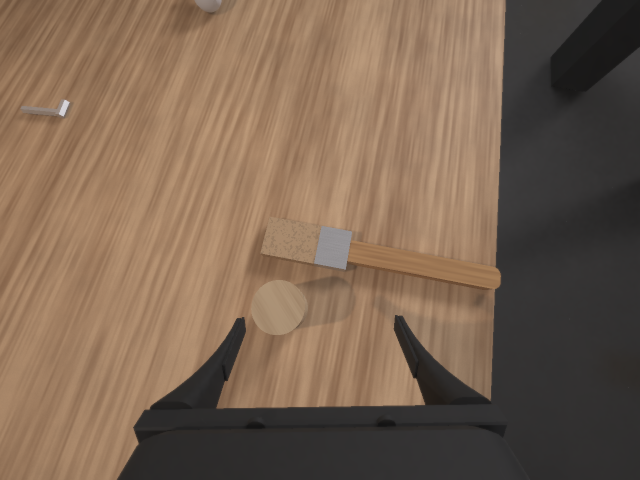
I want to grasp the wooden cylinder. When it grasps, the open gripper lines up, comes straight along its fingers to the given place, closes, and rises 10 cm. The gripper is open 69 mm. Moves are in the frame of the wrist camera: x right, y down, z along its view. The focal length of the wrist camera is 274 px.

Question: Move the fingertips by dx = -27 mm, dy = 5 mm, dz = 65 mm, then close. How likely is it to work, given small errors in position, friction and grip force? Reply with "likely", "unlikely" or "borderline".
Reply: likely

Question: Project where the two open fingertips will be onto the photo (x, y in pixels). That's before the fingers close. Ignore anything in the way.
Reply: (232, 302) and (330, 301)

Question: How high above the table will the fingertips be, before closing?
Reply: 35 mm

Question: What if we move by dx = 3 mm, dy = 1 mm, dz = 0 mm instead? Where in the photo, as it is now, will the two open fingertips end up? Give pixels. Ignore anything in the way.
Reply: (251, 325) and (400, 323)

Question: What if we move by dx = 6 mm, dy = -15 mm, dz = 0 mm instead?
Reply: (258, 292) and (406, 290)
